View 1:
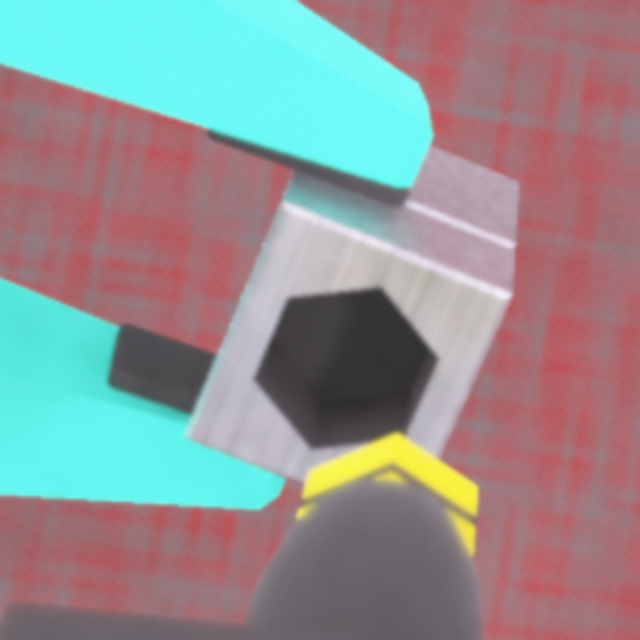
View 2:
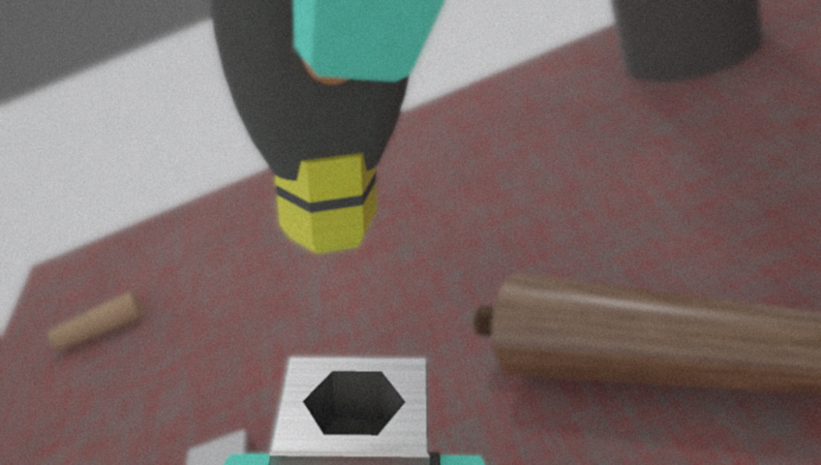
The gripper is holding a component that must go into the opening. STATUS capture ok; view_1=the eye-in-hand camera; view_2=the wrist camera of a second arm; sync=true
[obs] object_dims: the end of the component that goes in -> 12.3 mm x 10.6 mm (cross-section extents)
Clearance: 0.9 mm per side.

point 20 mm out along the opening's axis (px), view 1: [317, 483]

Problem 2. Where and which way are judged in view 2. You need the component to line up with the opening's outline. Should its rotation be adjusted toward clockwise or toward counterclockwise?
It should be adjusted toward clockwise.
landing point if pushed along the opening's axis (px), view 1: [416, 364]
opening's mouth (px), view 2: [354, 401]
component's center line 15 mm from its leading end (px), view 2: [323, 121]
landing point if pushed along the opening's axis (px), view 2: [339, 377]
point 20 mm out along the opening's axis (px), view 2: [348, 283]
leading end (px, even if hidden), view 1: [392, 508]

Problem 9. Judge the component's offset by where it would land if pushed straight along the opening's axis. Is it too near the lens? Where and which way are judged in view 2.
No
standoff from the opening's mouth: 25 mm
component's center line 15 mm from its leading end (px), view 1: [372, 624]
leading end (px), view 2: [330, 231]
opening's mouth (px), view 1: [346, 368]
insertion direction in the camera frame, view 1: [0.02, -0.22, 0.98]
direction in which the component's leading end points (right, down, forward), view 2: [0.00, 0.84, 0.54]

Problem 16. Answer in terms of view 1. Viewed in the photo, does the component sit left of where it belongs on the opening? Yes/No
No

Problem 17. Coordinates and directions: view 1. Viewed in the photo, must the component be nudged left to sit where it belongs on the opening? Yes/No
Yes

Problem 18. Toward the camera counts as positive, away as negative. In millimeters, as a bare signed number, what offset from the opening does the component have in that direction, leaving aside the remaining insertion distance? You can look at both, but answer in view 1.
1
